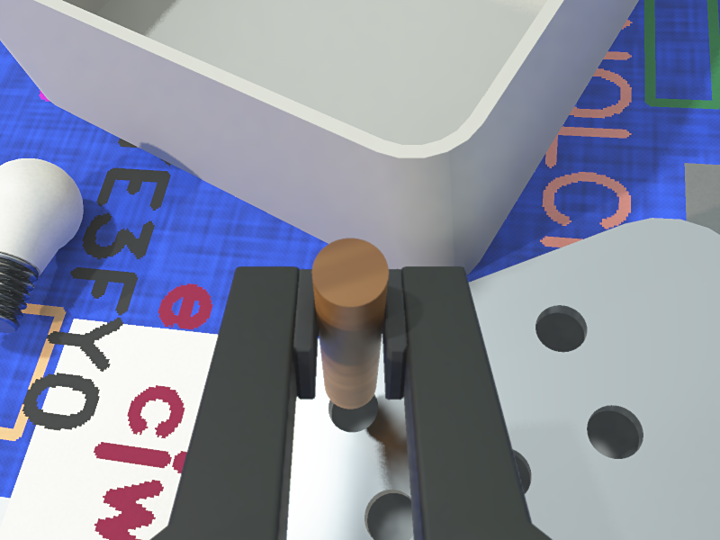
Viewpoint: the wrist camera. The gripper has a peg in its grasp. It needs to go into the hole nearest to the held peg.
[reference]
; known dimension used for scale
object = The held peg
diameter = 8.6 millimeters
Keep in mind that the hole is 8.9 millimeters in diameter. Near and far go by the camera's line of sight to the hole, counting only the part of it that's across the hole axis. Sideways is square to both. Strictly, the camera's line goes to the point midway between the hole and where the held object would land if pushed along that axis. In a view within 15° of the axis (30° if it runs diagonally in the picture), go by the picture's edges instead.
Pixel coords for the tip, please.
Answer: (350,383)

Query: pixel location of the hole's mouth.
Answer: (353,407)

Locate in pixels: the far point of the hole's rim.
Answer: (342,385)

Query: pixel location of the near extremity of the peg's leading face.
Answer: (362,406)

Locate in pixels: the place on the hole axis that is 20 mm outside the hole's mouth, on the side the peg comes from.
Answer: (333,371)

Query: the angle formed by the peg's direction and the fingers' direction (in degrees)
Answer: 67°

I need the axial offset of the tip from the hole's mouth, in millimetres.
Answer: 11 mm

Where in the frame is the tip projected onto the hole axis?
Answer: (343,388)

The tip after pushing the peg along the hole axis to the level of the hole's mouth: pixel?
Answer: (359,402)

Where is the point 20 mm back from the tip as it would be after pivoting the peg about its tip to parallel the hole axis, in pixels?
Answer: (328,339)

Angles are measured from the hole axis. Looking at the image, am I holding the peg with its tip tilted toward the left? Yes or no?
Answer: Yes

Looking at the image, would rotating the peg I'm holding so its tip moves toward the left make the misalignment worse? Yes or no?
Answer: Yes

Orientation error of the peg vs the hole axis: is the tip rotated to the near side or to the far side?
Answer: Far side

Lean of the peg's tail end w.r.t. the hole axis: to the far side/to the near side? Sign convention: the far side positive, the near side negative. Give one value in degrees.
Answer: -4

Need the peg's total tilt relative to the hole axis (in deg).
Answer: 9°
